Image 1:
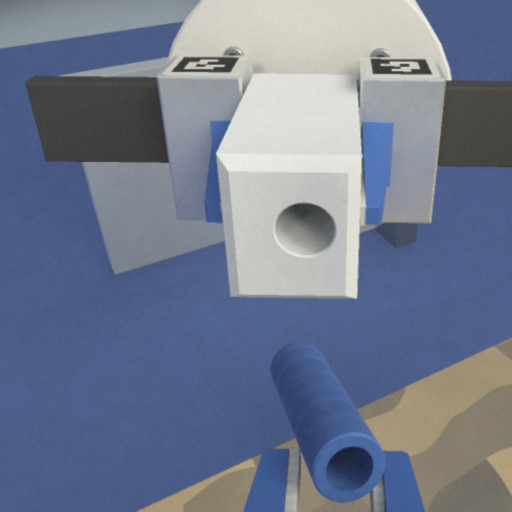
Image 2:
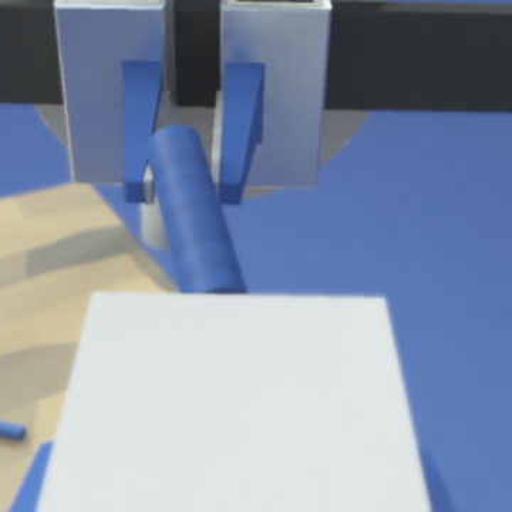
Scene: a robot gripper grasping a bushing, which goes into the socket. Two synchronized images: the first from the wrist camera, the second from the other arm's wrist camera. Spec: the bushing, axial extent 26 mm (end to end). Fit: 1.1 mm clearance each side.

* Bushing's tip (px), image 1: (297, 367)
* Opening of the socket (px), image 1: (304, 230)
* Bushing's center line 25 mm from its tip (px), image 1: (347, 464)
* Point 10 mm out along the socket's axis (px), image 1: (301, 263)
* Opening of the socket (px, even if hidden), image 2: (209, 389)
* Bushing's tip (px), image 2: (217, 305)
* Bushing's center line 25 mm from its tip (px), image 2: (174, 148)
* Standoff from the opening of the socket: 22.1 mm
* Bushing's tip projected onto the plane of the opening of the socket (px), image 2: (209, 462)
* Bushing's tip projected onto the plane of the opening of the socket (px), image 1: (305, 278)
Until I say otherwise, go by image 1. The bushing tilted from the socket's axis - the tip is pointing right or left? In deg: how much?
Left, 14°
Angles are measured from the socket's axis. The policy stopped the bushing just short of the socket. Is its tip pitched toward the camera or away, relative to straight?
Its tip is pitched away from the camera.
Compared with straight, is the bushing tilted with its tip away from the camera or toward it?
It's tilted with its tip away from the camera.
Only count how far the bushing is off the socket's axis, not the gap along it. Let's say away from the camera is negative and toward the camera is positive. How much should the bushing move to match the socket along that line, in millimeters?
+9.5 mm
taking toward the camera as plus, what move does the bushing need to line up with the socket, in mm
+9.5 mm
